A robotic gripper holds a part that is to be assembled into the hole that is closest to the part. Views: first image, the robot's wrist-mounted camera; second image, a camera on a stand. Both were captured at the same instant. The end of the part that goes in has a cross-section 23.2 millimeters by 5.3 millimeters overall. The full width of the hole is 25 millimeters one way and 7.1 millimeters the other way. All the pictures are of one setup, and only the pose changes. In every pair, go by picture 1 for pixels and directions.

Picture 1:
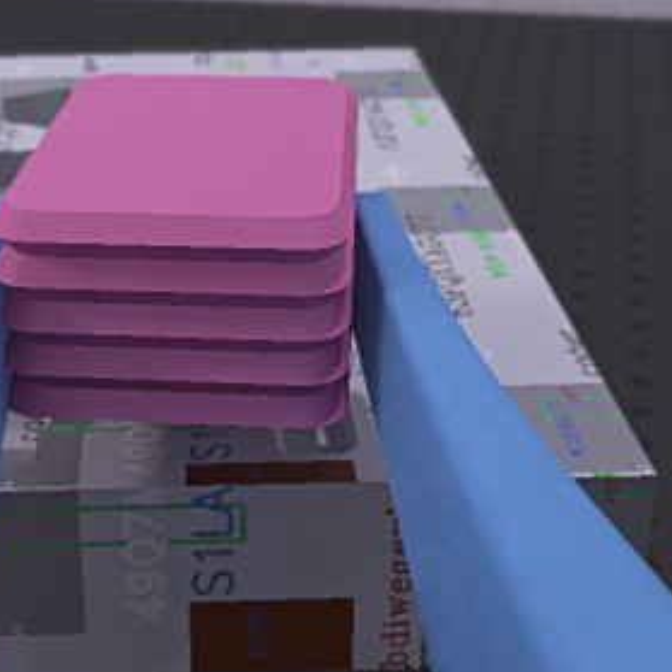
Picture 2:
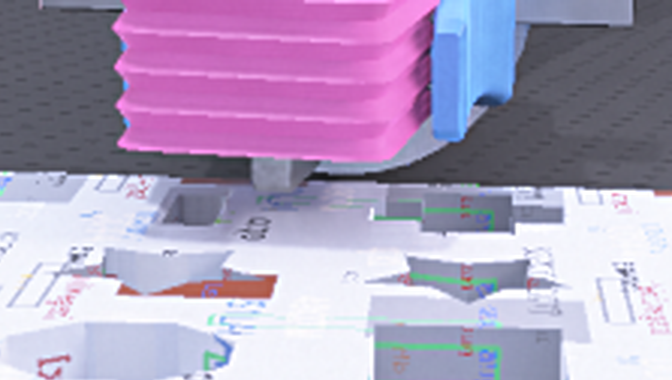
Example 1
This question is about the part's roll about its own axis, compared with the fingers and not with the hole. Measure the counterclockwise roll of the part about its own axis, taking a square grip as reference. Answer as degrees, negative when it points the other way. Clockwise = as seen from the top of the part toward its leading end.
-7
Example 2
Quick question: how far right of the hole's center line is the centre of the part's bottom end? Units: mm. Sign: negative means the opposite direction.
-13.0
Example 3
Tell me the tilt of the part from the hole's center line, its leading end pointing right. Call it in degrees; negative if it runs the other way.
0
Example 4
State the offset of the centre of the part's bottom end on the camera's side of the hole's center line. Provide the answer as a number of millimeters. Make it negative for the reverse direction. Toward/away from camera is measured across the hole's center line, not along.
1.0
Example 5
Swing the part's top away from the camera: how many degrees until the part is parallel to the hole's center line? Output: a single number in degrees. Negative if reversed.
0

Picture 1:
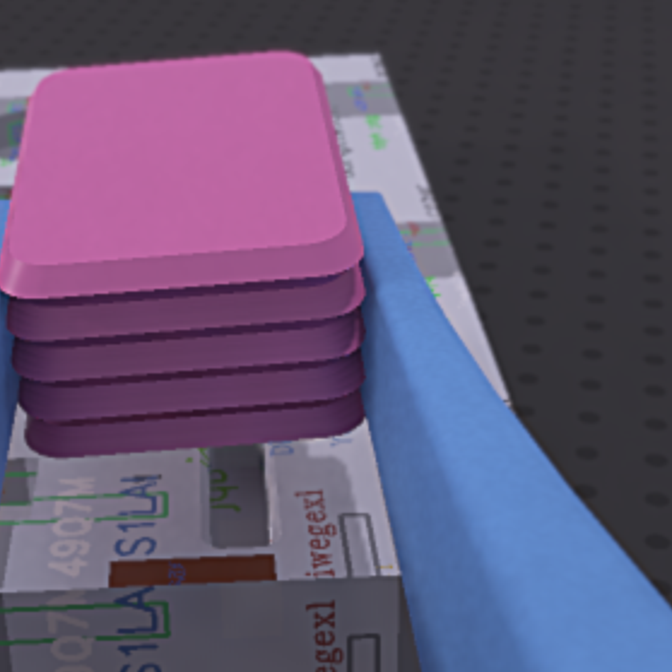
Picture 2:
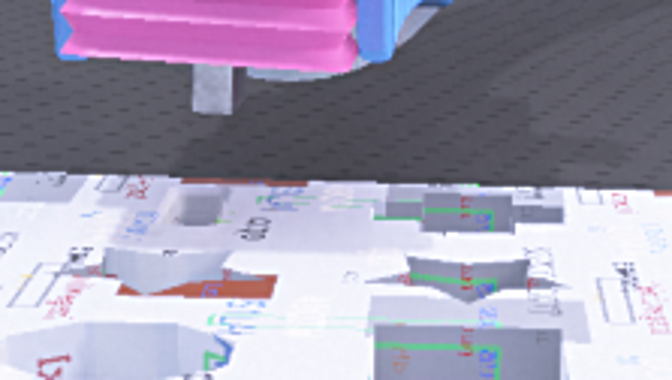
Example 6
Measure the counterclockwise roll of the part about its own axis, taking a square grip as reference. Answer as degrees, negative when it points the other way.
0
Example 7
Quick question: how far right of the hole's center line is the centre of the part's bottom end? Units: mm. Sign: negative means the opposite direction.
-4.3
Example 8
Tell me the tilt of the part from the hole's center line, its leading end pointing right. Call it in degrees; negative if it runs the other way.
2
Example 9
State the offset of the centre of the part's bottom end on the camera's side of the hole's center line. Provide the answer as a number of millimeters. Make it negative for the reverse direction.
-3.9
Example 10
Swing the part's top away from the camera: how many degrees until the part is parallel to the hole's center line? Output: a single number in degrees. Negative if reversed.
4

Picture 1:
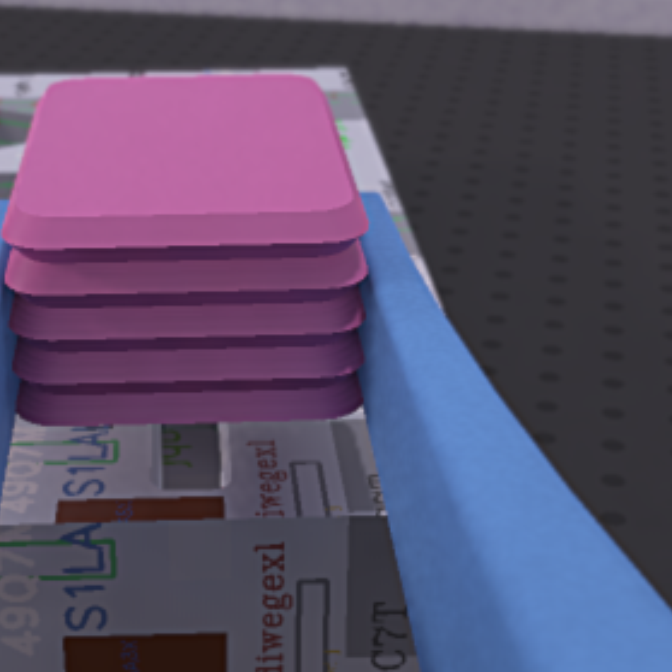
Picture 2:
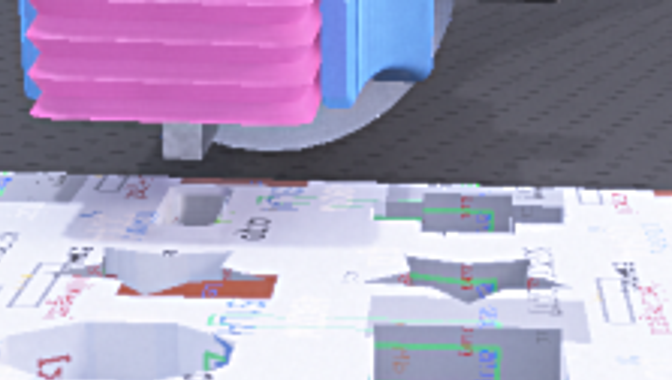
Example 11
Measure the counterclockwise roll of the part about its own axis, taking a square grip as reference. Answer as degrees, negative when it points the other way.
0
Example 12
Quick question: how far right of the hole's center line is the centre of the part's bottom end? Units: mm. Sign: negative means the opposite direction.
0.0
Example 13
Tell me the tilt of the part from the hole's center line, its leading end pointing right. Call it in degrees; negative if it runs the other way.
0
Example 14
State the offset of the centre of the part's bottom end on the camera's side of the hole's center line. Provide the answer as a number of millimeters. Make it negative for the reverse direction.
0.0
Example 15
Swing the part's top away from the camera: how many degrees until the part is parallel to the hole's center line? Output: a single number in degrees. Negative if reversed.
0

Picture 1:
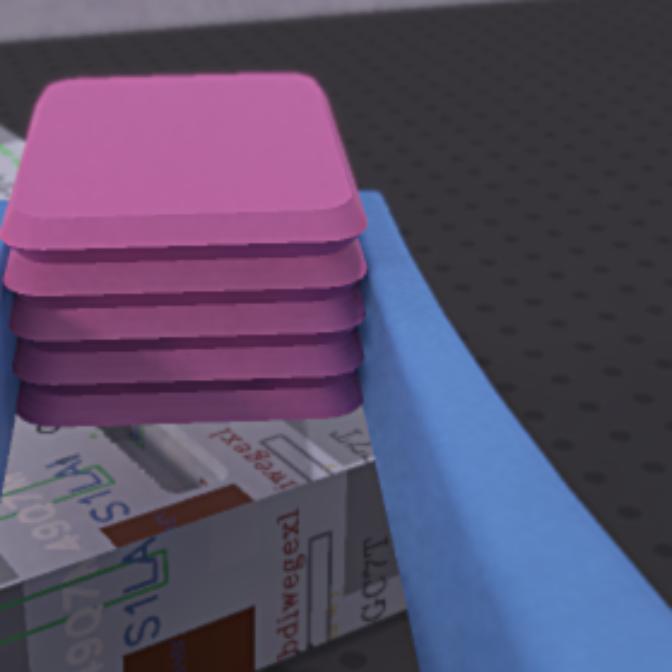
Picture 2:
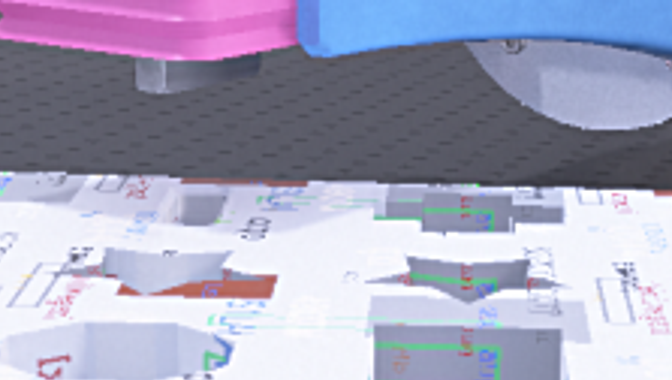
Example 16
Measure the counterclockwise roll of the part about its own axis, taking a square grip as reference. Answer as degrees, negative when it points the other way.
0
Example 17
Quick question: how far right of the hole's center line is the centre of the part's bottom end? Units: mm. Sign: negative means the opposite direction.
5.1
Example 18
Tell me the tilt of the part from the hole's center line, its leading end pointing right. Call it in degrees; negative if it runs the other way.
0
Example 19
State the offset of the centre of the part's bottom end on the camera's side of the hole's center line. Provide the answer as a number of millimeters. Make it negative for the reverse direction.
9.5
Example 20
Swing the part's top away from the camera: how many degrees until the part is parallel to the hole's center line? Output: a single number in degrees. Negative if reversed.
0

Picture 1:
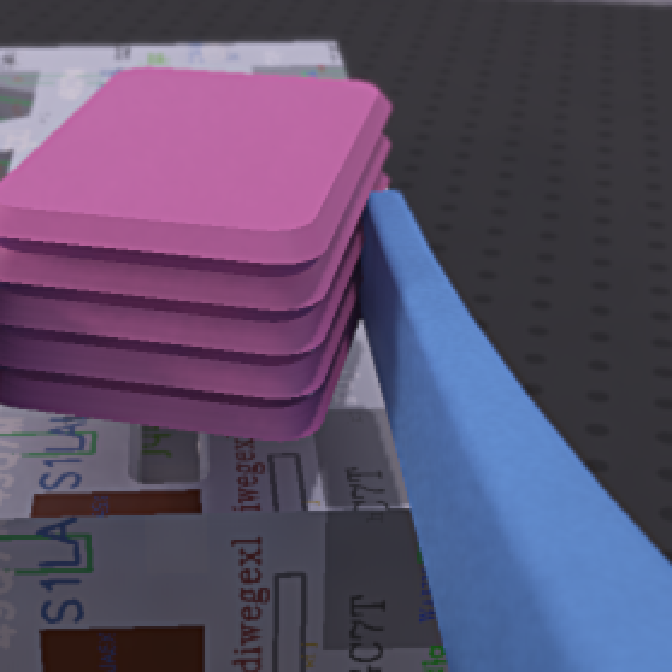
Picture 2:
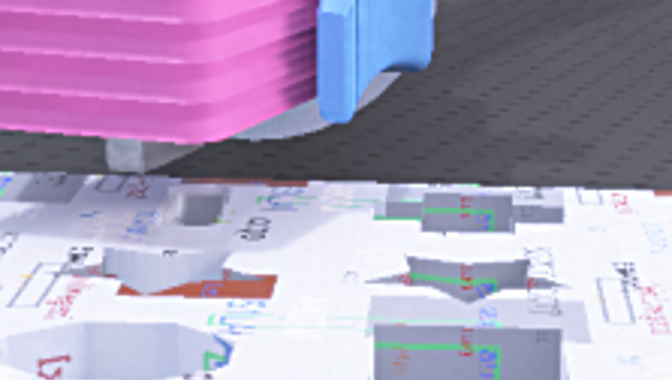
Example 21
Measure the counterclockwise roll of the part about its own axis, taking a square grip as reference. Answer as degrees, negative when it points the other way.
-16
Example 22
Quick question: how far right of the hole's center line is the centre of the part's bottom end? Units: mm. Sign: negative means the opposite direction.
4.4
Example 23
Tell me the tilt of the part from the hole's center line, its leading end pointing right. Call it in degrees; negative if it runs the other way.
0
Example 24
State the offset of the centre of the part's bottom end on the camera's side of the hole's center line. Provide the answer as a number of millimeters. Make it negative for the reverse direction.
-1.0
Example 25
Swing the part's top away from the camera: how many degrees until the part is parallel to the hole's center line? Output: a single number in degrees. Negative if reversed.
0

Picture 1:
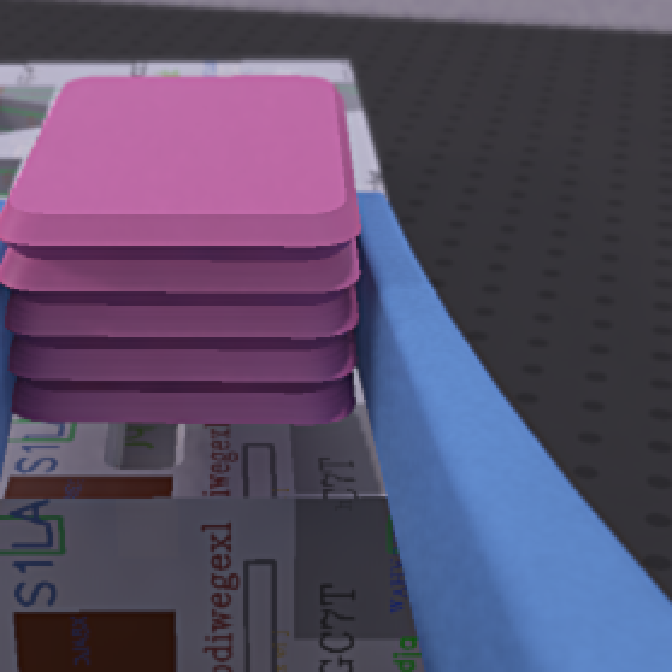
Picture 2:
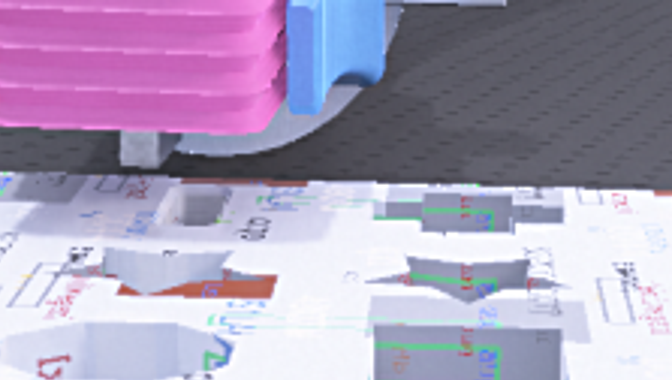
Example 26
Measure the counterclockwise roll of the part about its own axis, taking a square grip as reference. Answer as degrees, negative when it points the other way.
-4
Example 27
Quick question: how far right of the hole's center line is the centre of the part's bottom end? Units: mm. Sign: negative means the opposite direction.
5.5
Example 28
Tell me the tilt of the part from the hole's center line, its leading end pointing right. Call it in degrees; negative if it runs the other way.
0
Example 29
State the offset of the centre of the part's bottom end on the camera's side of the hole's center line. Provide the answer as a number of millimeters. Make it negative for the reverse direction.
2.3
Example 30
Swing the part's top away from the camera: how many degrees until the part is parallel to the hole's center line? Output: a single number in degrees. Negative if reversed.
0
